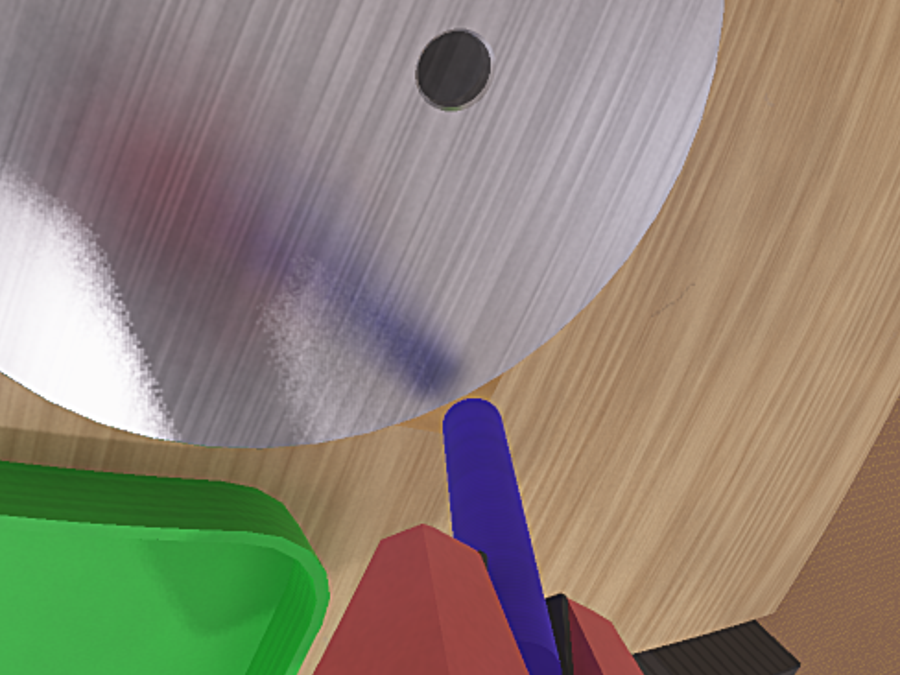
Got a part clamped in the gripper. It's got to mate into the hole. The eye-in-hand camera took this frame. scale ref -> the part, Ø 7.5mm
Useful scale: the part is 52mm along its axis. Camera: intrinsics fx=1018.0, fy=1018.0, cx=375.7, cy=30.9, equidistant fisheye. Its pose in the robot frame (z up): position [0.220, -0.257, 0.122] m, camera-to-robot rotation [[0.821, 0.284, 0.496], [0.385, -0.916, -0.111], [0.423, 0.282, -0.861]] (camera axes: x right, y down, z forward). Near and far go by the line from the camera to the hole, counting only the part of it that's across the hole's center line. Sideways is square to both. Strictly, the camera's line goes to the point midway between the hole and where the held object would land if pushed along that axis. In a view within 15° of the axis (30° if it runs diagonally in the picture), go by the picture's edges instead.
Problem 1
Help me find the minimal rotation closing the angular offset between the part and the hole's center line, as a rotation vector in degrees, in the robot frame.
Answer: [4, 22, 1]
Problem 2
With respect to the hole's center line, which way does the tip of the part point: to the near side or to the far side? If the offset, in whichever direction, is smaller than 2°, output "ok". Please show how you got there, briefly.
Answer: Tip at [472, 425]
30 mm back along its center line: [492, 545]
If it were straight, that would be at [579, 581]
The difference has a component of 67.3 px to the near side
At about 6.3 px/mm, that's 67.3 / 6.3 = 10.7 mm
Its back end leans asin(10.7 / 30) = 21° that way, so its tip points to the far side
=> far side
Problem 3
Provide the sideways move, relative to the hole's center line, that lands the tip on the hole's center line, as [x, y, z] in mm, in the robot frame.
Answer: [-19.2, 40.3, -3.0]
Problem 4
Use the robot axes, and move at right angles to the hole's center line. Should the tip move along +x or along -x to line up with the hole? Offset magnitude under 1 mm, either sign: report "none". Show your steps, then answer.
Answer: Move right ≈ 25.6 mm, along [0.48, 0.87, 0.08]
Move to the far side ≈ -36.7 mm, along [0.86, -0.49, 0.14]
x: 25.6 × 0.48 + -36.7 × 0.86 = -19.3 mm
=> -x
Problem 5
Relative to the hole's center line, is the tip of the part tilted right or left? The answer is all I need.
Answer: right
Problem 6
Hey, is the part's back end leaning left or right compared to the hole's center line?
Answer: left
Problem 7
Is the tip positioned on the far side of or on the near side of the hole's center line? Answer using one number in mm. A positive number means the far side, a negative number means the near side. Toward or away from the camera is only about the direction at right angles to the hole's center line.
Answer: +36.7
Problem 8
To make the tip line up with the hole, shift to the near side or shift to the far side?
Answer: near side
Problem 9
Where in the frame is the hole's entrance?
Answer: [455, 70]
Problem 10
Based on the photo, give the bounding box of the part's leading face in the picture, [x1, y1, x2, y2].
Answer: [442, 398, 502, 451]
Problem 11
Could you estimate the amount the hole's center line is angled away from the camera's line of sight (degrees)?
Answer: 27°
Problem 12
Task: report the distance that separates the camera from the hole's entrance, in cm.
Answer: 11.4 cm
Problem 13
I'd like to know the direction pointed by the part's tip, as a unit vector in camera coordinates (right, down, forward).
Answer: [0.02, -0.03, 1.00]
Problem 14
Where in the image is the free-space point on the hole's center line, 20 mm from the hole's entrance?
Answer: [532, 127]
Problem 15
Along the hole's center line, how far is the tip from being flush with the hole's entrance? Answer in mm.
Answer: 5.4 mm
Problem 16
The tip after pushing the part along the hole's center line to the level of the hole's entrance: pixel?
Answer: [457, 402]
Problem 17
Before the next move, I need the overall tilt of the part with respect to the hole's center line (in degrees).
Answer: 22°
